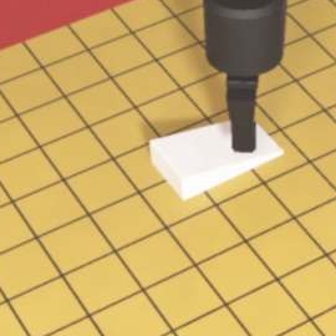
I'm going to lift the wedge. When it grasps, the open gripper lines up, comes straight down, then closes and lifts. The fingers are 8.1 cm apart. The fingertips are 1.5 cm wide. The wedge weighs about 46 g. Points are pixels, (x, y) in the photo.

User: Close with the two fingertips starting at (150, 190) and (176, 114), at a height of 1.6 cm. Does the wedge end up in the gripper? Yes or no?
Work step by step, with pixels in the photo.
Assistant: Way in: clear.
The fingers overlap it by 0.6 cm from their tips.
They meet a corner or a slope.
That's too steep for friction to hold.
Answer: No
